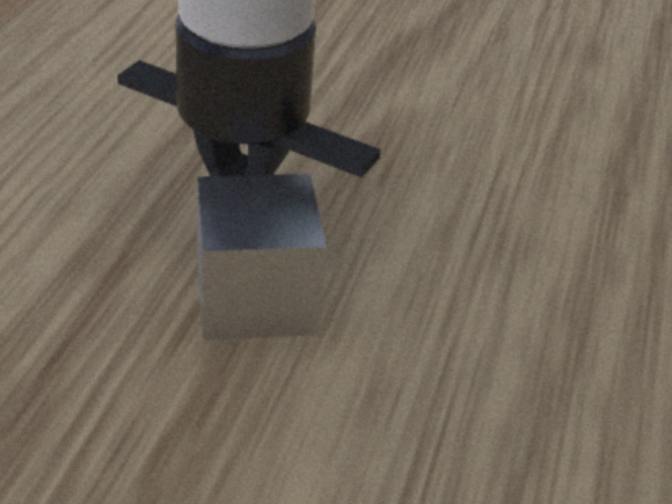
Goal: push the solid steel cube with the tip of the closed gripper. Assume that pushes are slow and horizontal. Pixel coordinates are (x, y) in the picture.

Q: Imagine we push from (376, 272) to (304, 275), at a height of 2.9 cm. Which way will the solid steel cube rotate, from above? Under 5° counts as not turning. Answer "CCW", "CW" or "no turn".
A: CW
